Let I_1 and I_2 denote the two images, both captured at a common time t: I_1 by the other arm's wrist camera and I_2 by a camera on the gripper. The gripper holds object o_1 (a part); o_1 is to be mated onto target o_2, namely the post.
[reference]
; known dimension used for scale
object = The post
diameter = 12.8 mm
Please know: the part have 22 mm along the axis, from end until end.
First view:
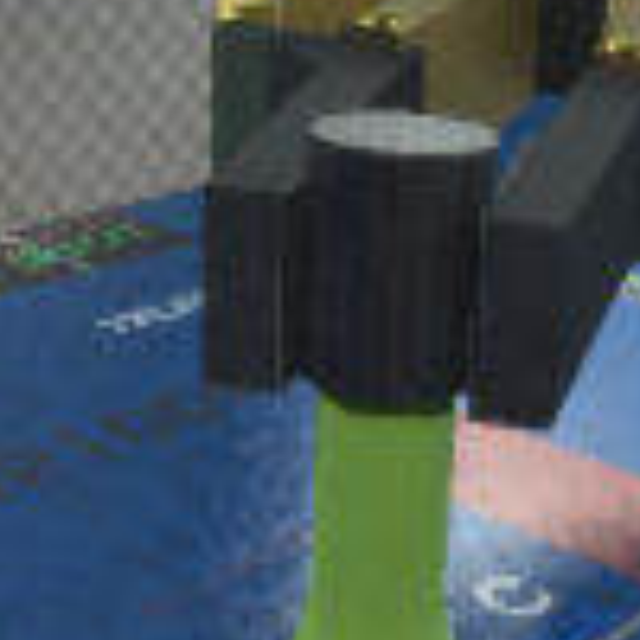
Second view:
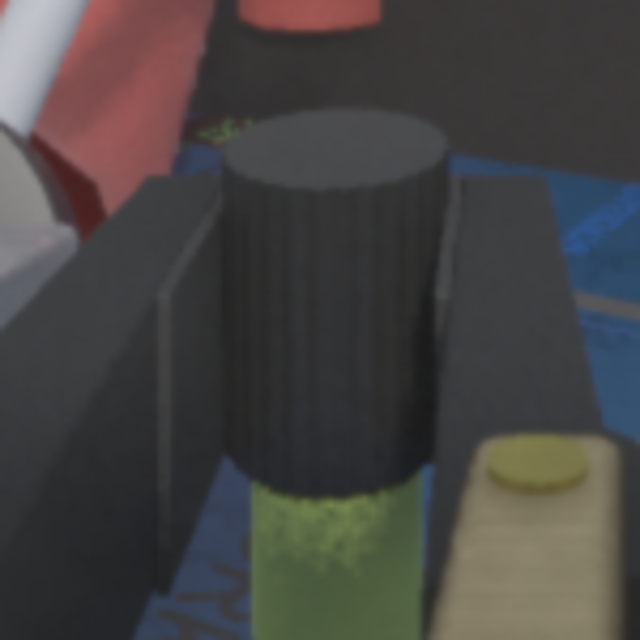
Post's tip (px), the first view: (388, 392)
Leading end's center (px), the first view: (389, 372)
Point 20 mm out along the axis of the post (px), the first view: (399, 180)
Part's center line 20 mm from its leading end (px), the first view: (402, 156)
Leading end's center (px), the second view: (337, 432)
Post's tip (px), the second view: (337, 457)
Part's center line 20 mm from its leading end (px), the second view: (336, 175)
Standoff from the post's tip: 1.9 mm
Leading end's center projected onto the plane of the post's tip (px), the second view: (337, 457)
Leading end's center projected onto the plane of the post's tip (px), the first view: (388, 391)
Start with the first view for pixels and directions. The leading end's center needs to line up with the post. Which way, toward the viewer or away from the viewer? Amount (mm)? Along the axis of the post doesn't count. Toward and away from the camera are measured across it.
Toward, 0.1 mm
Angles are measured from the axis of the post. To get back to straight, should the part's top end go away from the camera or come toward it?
Toward
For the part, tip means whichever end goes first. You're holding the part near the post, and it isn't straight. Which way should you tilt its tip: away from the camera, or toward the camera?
away
